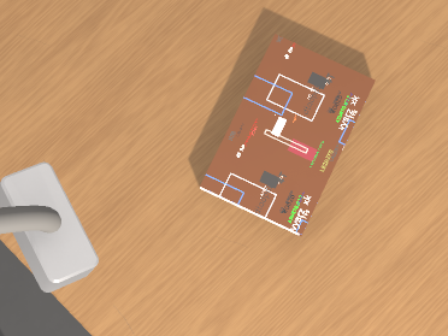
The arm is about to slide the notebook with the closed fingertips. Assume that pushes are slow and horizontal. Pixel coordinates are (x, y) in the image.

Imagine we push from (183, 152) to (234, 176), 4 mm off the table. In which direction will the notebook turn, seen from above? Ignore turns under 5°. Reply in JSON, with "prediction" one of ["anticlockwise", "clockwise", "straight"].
{"prediction": "anticlockwise"}
